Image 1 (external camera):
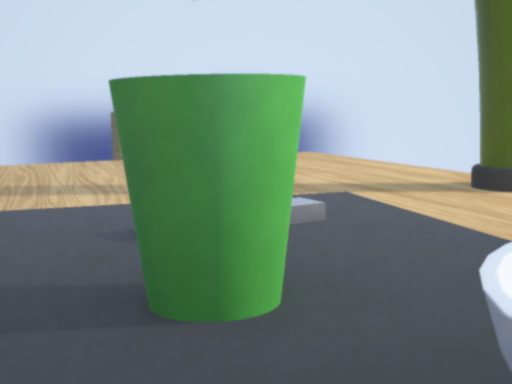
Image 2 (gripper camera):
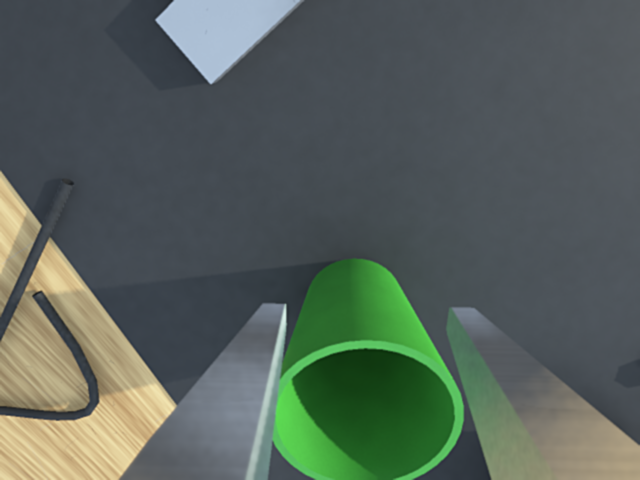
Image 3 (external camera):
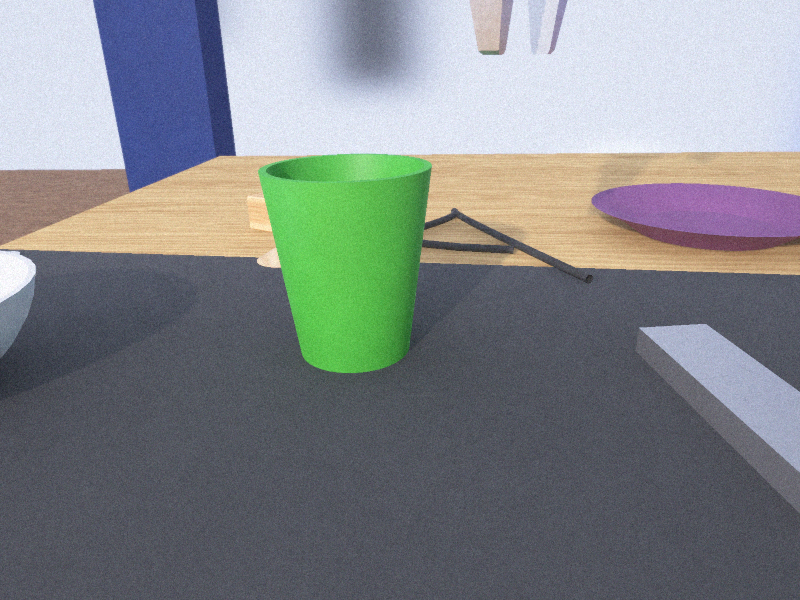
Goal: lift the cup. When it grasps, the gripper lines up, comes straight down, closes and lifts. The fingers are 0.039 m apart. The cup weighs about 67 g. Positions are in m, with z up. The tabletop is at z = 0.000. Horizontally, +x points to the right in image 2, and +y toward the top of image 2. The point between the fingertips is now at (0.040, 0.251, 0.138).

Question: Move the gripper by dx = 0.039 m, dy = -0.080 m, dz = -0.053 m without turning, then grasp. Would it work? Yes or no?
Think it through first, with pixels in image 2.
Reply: Open fingertips: (397, 408) and (491, 410)
Their height above the table: 0.084 m
Way in: clear.
The fingers overlap it by 0.008 m from their tips.
Width at the pads: 0.004 m
Once gripped, the pads press on it head-on.
Weight: about 67 g
Center of mass: (358, 346), 0.037 m horizontally from the middle of where it's gripped
The pads can hold that.
Answer: Yes

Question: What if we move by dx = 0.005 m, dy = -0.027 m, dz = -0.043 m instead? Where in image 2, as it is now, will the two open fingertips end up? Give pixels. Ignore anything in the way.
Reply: (314, 313) and (425, 315)

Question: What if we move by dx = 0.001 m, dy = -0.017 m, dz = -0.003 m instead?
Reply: (291, 363) and (440, 366)

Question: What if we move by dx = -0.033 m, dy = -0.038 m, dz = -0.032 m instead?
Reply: (201, 356) and (315, 358)

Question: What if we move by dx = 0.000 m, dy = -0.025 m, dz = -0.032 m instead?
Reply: (296, 324) and (416, 327)

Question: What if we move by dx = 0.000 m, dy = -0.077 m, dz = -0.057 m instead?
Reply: (303, 393) and (395, 396)
